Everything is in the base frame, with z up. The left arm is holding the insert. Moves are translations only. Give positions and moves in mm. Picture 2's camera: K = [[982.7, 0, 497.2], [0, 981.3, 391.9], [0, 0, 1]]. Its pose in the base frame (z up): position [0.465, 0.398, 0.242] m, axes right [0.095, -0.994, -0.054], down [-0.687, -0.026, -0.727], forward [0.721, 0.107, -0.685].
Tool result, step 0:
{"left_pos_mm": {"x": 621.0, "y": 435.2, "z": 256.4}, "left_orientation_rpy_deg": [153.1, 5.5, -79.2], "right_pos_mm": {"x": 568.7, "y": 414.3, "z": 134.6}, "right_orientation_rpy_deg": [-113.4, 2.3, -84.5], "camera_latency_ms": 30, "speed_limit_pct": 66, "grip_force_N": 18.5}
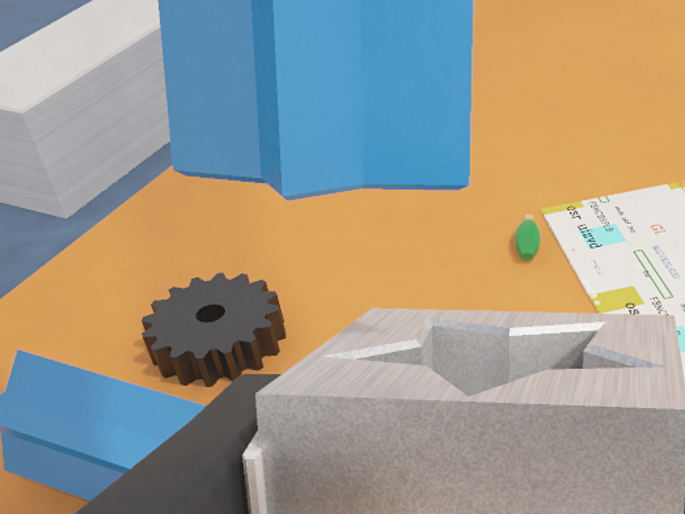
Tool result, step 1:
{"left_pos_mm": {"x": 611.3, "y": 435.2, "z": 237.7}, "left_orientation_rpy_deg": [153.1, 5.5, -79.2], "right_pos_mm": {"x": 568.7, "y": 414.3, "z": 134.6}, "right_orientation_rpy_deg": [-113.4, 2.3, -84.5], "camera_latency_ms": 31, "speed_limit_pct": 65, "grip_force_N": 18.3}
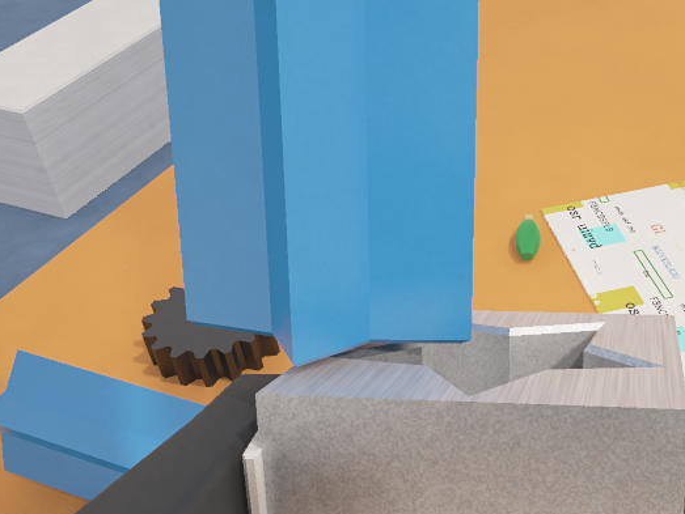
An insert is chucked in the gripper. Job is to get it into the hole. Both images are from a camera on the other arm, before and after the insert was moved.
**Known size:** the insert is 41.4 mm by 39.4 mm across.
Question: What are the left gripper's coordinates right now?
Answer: {"x": 611.3, "y": 435.2, "z": 237.7}
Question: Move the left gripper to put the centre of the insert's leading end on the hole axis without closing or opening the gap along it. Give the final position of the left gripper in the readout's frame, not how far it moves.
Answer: {"x": 608.1, "y": 411.3, "z": 239.4}
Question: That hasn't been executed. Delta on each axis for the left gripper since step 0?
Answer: {"x": -9.7, "y": 0.0, "z": -18.7}
